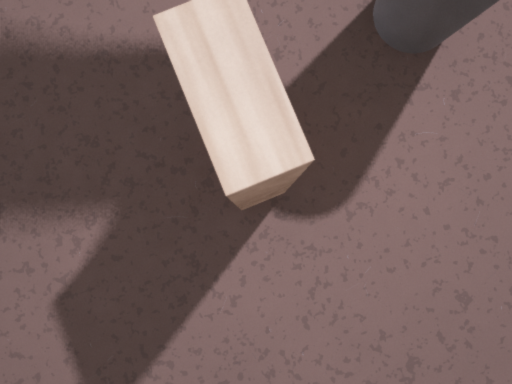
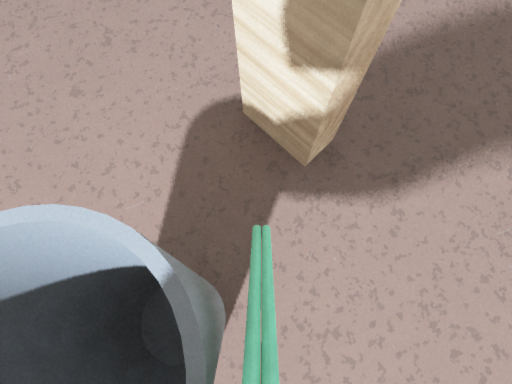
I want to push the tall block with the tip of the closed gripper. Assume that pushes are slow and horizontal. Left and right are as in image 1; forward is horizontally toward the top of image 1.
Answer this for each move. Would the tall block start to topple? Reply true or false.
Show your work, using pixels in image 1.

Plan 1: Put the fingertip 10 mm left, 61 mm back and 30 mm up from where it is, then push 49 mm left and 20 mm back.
Center of mass: [240, 134]
Path: [346, 76] to [217, 128]
The push is 93 mm up, and the edge of the base is 14 mm past the center of mass.
Tipping takes table friction over about 0.2, and most tables have more.
Answer: true
